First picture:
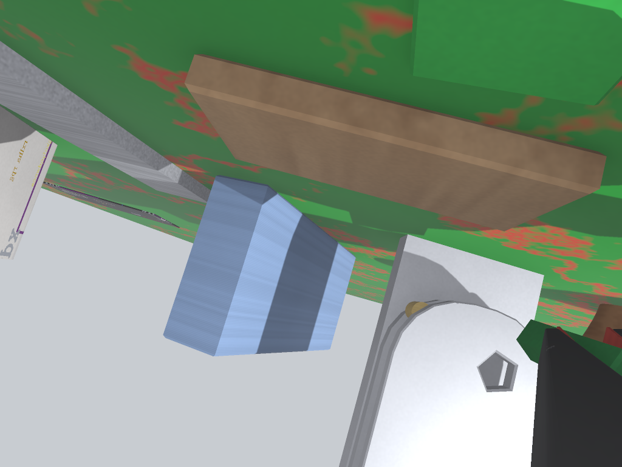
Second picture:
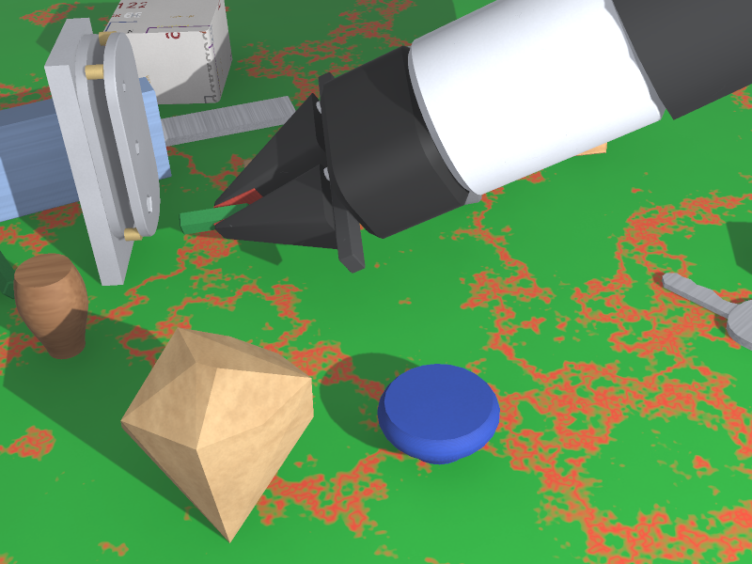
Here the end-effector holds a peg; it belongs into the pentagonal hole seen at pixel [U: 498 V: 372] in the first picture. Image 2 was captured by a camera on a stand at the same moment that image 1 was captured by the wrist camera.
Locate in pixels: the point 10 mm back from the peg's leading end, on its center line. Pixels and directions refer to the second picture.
[206, 219]
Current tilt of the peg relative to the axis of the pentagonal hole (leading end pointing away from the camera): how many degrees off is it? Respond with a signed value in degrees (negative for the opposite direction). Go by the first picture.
0
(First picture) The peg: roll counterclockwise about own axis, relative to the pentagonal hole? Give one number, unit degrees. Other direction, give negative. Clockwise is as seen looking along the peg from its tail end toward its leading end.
16
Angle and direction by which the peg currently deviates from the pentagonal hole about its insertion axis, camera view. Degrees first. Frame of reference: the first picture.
16° counterclockwise
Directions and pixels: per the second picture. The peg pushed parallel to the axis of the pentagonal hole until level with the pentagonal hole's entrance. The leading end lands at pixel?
[153, 225]
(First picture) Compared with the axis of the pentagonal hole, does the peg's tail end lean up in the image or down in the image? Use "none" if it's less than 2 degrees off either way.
down
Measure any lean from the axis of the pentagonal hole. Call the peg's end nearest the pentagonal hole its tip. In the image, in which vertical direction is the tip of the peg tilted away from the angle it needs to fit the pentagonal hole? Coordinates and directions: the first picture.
Up
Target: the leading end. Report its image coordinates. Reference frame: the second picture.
[181, 223]
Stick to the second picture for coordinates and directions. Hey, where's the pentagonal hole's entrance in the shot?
[149, 203]
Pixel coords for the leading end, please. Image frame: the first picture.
[535, 339]
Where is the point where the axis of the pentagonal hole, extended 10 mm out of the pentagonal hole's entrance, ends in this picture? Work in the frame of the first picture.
[520, 381]
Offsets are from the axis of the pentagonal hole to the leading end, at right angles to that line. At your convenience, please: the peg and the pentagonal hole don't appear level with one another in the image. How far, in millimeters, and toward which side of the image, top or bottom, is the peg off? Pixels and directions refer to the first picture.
Toward the top, 9.5 mm
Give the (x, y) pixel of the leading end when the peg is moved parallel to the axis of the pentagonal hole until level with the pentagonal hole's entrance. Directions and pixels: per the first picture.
[510, 334]
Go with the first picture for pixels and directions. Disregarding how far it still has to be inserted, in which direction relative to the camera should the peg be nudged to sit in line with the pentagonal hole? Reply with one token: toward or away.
toward
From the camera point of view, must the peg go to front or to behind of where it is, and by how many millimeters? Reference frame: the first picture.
To front, 0.8 mm
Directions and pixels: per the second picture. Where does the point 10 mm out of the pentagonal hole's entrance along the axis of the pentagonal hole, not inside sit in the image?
[175, 202]
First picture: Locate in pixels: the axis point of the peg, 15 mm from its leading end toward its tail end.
[580, 357]
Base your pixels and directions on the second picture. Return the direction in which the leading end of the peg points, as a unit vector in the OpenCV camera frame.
[-0.99, 0.15, 0.06]
